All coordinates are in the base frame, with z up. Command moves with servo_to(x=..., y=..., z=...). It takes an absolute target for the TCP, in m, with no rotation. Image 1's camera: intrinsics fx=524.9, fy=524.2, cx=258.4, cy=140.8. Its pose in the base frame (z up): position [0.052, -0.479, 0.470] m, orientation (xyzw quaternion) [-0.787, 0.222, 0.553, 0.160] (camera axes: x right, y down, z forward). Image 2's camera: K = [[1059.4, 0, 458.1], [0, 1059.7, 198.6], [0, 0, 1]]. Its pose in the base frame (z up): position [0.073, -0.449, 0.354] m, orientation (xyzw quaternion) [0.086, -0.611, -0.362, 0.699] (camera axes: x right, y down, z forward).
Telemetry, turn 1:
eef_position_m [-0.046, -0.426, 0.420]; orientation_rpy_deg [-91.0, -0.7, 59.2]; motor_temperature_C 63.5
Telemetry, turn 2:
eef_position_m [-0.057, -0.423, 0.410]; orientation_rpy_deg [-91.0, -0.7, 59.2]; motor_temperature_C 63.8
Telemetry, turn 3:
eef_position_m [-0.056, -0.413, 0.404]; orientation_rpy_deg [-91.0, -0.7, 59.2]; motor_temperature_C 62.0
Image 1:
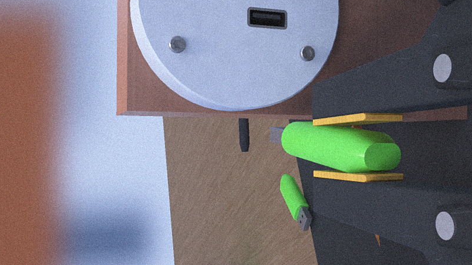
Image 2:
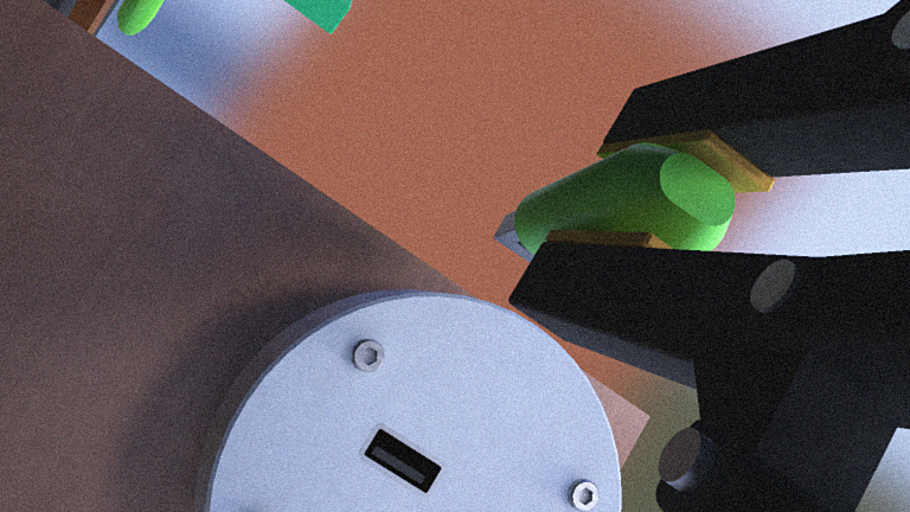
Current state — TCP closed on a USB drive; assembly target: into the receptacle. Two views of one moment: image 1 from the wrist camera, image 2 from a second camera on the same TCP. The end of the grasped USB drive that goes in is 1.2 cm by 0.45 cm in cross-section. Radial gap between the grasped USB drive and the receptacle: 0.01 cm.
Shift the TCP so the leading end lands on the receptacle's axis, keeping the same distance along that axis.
servo_to(x=-0.036, y=-0.381, z=0.407)

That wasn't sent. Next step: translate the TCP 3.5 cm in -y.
servo_to(x=-0.056, y=-0.448, z=0.404)
